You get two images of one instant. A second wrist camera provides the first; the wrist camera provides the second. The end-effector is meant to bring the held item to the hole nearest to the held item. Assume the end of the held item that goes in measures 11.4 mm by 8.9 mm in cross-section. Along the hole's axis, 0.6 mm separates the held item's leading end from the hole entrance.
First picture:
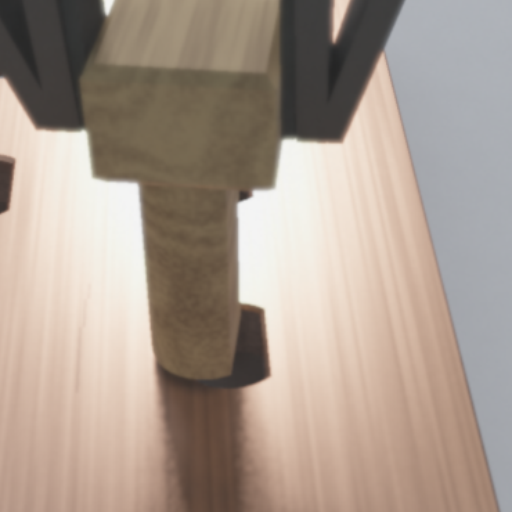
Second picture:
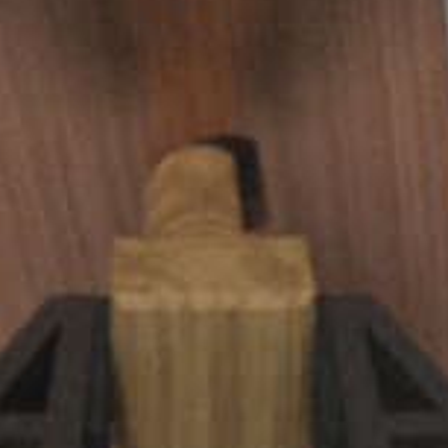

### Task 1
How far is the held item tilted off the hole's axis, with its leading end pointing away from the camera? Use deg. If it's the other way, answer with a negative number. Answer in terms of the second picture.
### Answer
+4.4
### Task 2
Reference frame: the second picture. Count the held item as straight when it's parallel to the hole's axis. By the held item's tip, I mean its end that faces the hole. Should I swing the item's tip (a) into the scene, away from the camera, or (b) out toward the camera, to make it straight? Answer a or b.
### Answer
b
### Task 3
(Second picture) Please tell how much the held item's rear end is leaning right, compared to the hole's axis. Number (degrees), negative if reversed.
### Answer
+1.0
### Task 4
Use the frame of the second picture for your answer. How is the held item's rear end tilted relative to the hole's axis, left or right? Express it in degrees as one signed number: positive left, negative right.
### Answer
-1.0
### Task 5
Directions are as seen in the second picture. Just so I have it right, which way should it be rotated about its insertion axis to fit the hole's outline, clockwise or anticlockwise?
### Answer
Anticlockwise
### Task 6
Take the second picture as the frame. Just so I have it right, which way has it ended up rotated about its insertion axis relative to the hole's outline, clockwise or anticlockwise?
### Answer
Clockwise
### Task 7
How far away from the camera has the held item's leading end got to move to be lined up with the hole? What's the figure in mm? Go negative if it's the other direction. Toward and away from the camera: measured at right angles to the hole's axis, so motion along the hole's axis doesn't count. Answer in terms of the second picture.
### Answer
0
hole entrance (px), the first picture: (231, 343)
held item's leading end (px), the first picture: (205, 342)
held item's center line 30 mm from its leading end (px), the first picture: (194, 89)
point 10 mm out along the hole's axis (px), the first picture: (227, 274)
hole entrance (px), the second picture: (226, 190)
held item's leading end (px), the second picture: (200, 197)
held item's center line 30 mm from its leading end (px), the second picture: (210, 347)
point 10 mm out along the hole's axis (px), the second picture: (229, 240)
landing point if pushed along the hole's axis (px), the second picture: (200, 194)
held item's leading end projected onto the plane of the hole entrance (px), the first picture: (205, 345)
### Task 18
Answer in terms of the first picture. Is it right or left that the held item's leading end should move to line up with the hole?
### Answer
right
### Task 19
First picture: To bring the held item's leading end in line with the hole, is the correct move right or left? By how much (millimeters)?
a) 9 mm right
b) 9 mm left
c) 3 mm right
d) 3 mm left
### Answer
c
